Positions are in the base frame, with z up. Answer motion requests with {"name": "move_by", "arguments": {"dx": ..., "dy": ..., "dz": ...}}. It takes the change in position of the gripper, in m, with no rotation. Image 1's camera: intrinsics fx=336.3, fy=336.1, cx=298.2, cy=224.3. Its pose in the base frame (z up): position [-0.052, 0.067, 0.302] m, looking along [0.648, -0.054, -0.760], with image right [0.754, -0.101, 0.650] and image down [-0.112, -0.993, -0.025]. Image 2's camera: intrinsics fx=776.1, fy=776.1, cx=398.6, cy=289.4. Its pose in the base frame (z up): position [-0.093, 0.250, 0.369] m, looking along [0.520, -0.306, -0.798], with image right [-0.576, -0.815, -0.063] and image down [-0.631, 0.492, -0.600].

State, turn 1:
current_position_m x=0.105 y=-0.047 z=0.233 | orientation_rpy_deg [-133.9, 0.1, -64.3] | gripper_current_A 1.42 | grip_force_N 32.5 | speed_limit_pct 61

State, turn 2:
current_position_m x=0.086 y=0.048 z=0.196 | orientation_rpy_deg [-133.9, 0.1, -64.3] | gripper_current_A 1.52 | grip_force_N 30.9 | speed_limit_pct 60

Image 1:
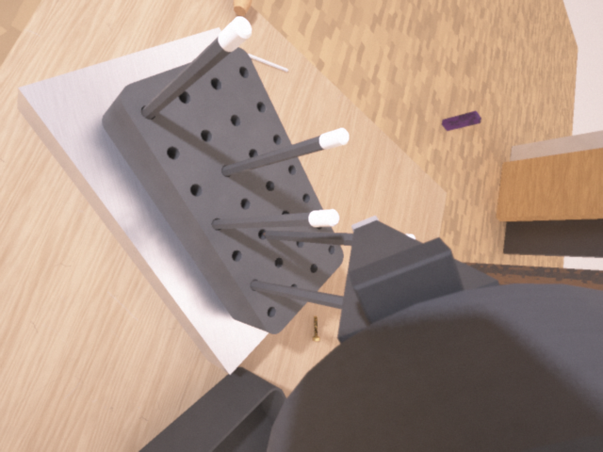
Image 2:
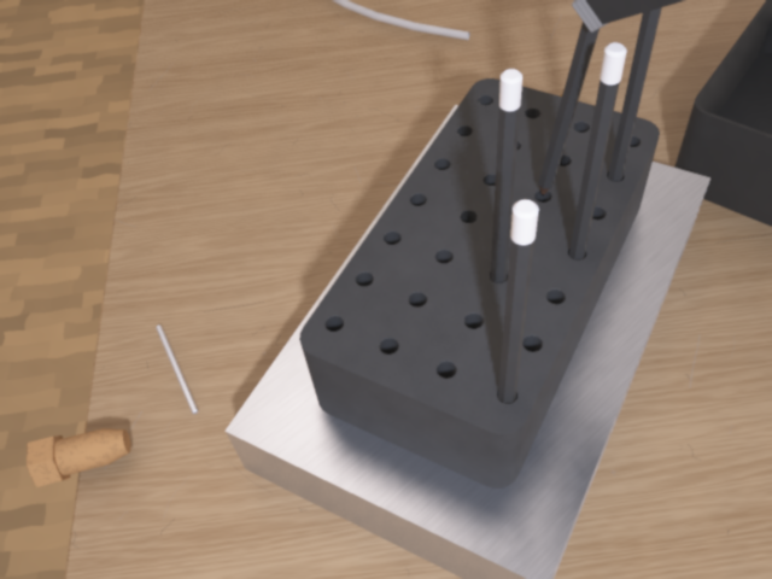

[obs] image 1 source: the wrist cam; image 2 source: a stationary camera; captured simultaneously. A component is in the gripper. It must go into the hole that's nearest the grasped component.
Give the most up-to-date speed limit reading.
60%

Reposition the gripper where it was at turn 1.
{"name": "move_by", "arguments": {"dx": 0.019, "dy": -0.095, "dz": 0.037}}

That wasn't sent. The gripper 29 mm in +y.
{"name": "move_by", "arguments": {"dx": 0.000, "dy": 0.029, "dz": 0.000}}
